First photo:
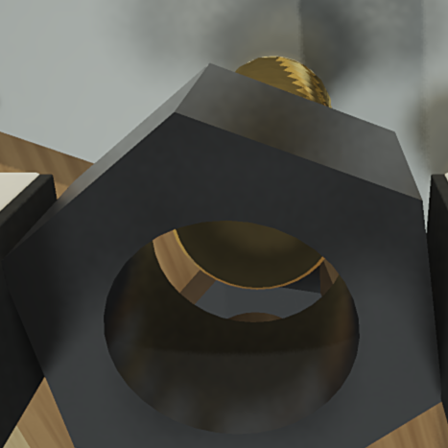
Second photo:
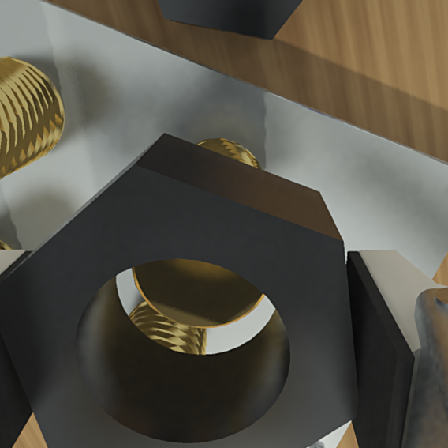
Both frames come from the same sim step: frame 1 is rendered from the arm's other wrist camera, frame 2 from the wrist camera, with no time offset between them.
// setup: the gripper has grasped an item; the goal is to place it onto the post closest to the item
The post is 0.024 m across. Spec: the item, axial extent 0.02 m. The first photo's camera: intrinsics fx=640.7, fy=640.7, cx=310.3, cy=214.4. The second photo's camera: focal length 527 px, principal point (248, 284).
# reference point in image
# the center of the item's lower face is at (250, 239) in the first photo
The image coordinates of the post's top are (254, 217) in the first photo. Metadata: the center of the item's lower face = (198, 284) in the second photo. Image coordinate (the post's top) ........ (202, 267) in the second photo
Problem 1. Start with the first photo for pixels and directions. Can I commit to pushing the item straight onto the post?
Yes. It's lined up and straight, so guide it straight on.
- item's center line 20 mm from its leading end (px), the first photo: (232, 333)
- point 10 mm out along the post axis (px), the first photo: (248, 252)
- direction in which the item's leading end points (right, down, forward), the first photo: [0.00, -0.41, 0.91]
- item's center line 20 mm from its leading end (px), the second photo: (183, 356)
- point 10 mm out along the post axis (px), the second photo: (196, 294)
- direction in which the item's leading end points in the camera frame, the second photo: [0.00, -0.41, 0.91]
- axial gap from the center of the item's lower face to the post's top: 6.6 mm
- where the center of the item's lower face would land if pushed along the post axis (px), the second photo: (202, 267)
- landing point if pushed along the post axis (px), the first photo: (254, 217)

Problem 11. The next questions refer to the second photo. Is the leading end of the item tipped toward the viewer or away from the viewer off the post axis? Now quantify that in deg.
0°

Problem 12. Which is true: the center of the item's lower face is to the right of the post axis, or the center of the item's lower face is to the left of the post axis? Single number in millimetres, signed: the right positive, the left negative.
0.0
